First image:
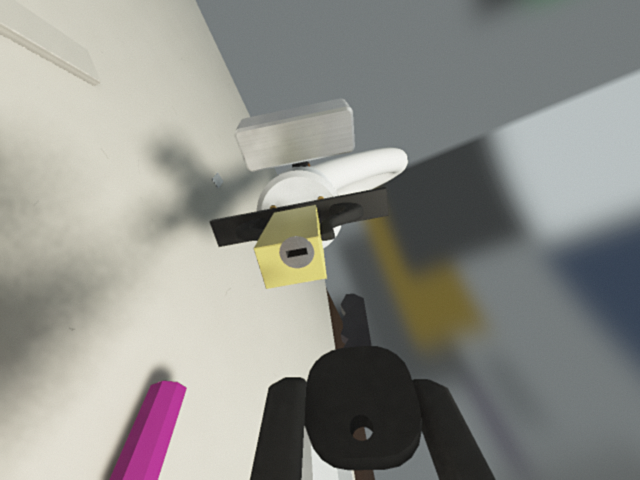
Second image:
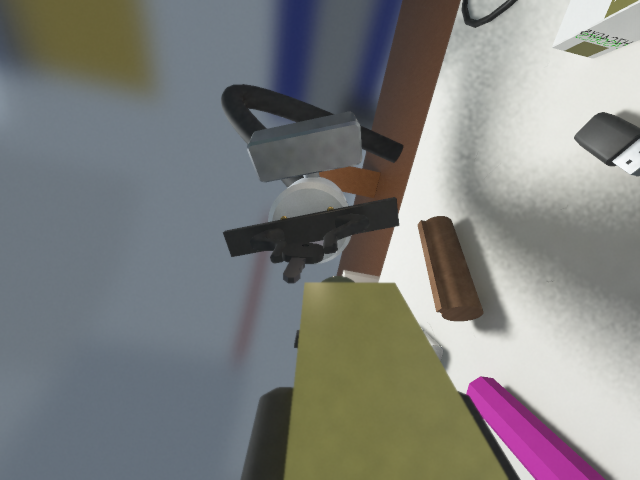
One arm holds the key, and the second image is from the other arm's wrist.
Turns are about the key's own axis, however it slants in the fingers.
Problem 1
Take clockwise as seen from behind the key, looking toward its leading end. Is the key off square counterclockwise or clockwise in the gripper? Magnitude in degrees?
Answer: 13 degrees counterclockwise
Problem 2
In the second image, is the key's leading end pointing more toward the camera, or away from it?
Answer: Toward
